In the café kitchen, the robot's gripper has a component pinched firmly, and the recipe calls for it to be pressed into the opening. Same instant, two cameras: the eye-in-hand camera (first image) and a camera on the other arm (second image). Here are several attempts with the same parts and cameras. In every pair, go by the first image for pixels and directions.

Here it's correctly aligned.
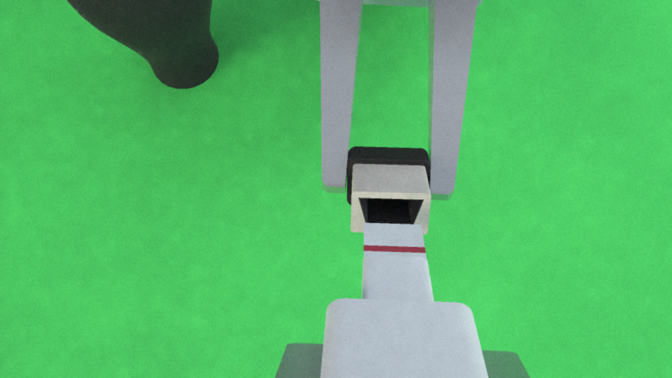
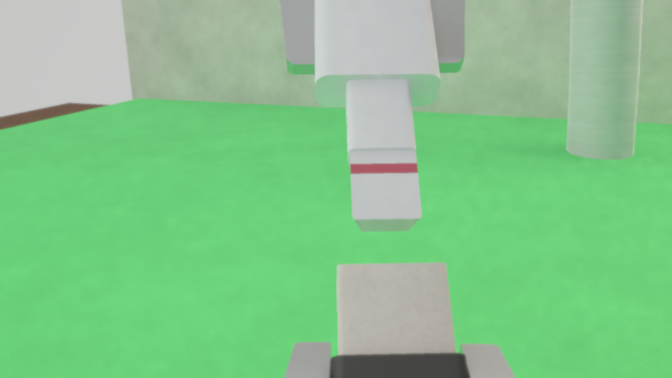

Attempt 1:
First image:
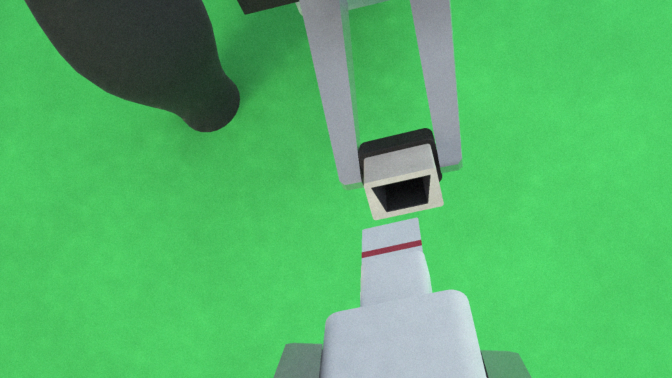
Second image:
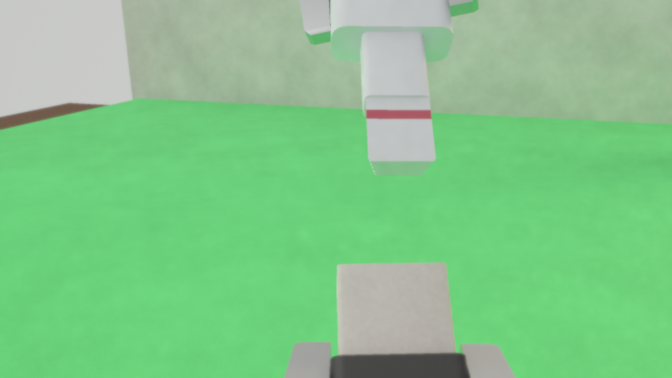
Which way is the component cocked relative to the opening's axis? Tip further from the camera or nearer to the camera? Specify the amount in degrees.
0°

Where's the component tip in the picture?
[393, 233]

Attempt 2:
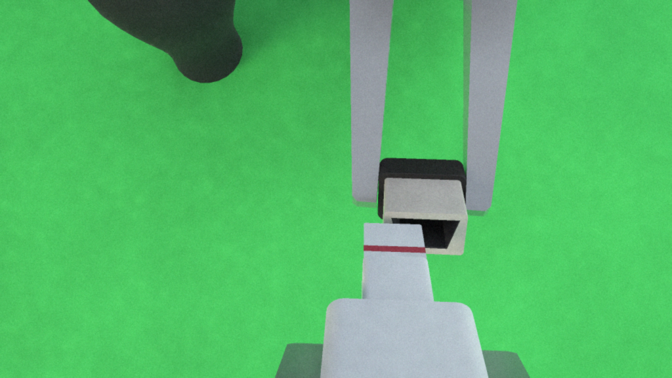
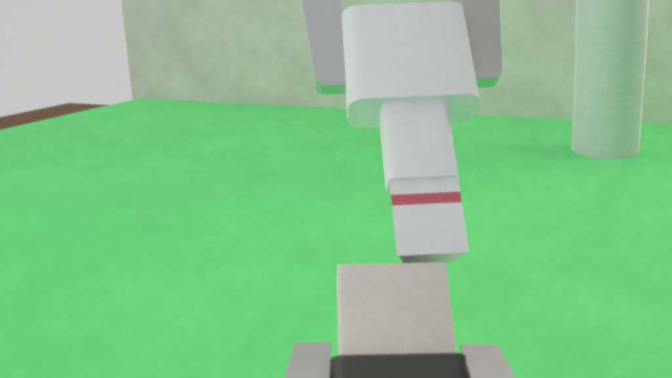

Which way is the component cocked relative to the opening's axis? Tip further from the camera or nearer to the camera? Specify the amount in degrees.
3° further

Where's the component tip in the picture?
[391, 234]

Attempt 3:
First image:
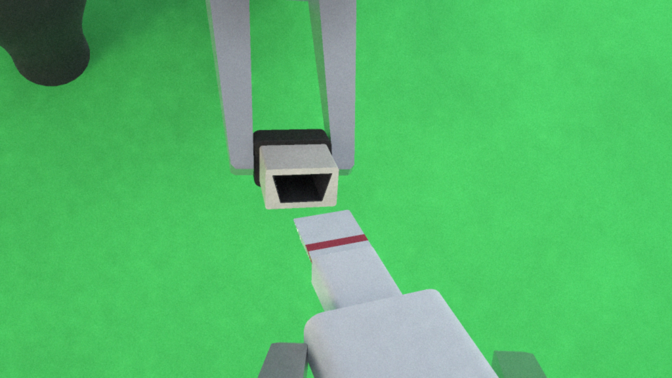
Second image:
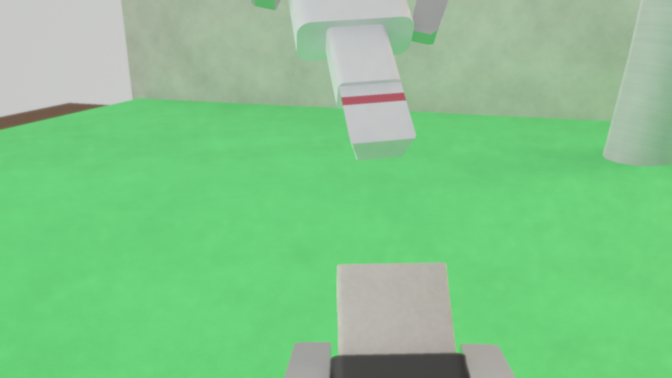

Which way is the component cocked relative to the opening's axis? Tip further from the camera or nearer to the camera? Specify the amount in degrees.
8° nearer

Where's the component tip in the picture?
[320, 224]

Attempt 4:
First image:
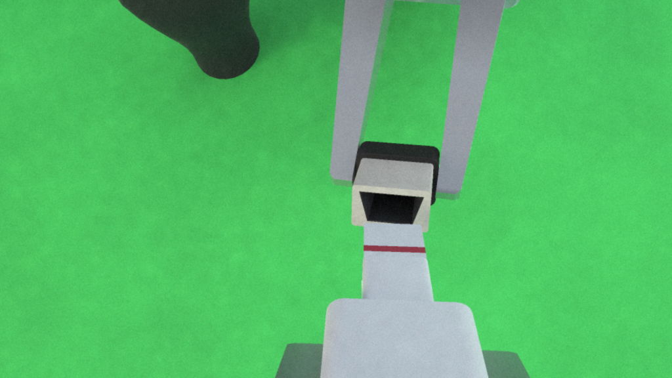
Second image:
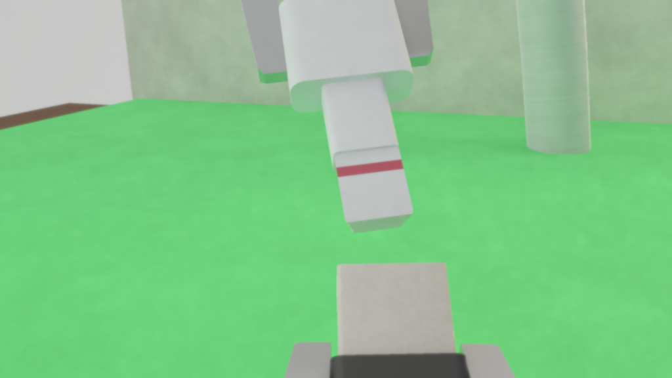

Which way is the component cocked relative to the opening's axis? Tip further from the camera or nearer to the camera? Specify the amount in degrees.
1° further

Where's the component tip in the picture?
[391, 234]

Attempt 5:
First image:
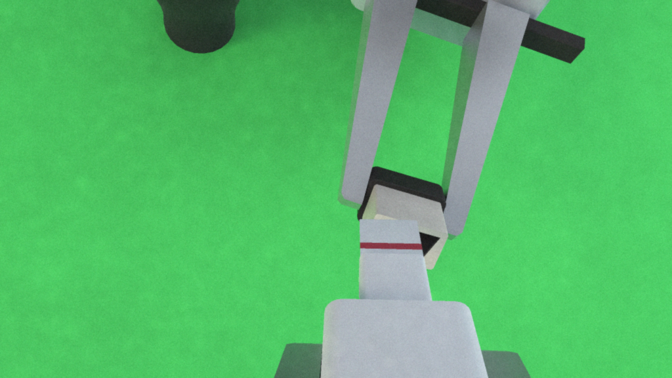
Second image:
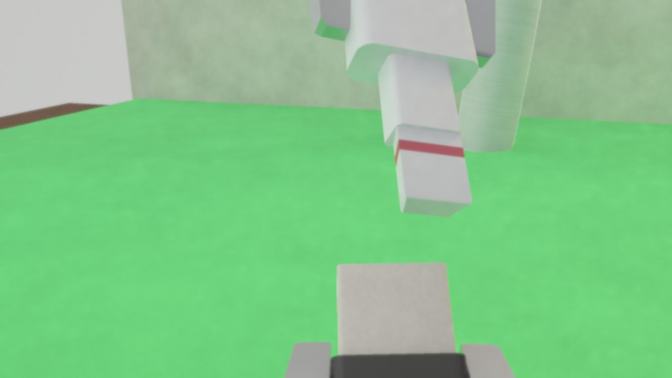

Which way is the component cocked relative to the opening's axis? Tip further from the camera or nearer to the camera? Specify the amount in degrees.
1° nearer

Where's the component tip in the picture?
[387, 230]
